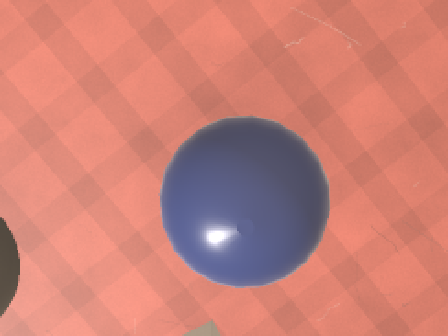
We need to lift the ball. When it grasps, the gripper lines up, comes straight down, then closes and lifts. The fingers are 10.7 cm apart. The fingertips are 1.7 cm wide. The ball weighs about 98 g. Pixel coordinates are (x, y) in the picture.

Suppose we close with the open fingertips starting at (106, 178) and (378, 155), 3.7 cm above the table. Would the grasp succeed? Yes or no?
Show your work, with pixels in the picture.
Way in: clear.
The fingers overlap it by 3.0 cm from their tips.
Width at the pads: 6.5 cm
Once gripped, the pads press on it about 15° from head-on.
Weight: about 98 g
Center of mass: (244, 200), 1.5 cm horizontally from the middle of where it's gripped
The pads can hold that.
Answer: Yes
